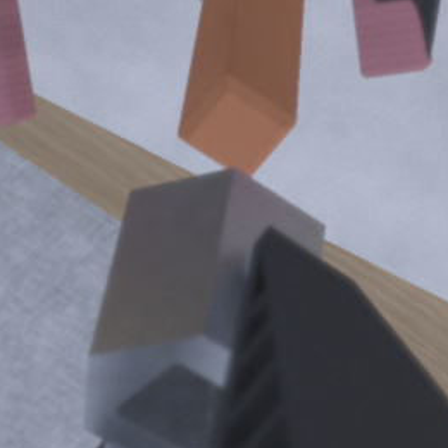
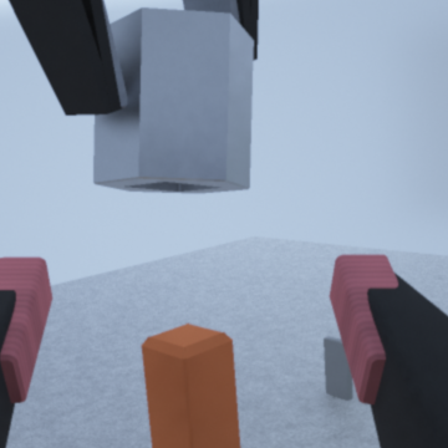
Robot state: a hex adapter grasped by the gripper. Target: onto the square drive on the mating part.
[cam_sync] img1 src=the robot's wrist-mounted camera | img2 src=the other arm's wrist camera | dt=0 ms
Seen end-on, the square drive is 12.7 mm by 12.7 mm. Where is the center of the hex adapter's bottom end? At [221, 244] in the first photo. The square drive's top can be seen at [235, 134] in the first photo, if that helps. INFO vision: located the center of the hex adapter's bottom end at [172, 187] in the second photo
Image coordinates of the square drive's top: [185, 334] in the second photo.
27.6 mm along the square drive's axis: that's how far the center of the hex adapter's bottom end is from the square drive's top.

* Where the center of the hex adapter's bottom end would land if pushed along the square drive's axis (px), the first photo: [235, 133]
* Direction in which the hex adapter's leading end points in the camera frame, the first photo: [0.15, -0.75, 0.64]
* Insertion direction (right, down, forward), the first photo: [0.09, -0.61, 0.79]
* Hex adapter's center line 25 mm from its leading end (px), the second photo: [175, 45]
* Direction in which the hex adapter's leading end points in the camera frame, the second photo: [-0.02, 1.00, 0.02]
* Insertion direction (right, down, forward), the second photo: [0.09, 0.98, 0.20]
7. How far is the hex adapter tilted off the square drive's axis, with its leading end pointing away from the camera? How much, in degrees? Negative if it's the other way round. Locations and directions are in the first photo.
-12.0
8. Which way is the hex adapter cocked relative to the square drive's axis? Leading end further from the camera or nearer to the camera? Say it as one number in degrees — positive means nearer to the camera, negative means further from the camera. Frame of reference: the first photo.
12.0
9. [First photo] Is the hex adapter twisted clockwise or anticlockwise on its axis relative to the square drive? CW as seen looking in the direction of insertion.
Clockwise
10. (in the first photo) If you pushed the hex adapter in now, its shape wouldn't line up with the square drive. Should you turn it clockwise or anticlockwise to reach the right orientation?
Turn it anticlockwise.
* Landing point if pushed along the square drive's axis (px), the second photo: [185, 334]
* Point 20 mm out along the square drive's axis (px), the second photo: [176, 229]
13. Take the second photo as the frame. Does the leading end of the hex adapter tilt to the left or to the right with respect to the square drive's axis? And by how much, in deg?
Left, 6.4°
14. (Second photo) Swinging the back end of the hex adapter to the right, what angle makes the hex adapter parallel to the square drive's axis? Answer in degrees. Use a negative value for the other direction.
-6.4
